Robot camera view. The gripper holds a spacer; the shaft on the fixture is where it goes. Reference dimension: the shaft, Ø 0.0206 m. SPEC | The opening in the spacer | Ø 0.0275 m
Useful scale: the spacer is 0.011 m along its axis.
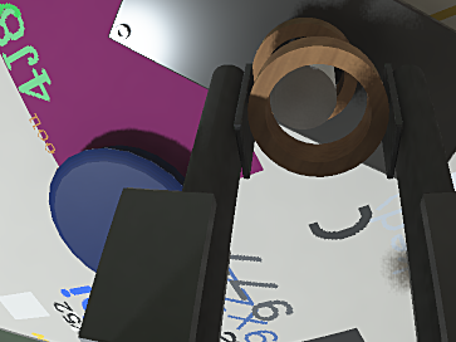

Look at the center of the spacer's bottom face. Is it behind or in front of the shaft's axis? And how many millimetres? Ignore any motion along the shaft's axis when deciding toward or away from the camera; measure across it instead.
2.5 mm in front

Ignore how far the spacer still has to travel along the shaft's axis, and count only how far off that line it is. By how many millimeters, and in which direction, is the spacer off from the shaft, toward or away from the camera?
2.5 mm toward the camera

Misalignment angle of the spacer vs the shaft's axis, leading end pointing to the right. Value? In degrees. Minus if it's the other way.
0

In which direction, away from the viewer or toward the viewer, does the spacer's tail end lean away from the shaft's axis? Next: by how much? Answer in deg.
0°
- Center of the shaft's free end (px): (302, 97)
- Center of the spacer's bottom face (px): (318, 99)
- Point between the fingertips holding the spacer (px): (318, 90)
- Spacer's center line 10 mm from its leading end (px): (318, 113)
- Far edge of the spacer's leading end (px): (314, 157)
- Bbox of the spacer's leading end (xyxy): [253, 36, 383, 157]
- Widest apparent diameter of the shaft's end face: 69 px
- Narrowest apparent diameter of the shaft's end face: 64 px
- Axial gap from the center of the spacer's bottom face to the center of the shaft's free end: 7.7 mm
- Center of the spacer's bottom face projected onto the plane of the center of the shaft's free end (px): (318, 90)
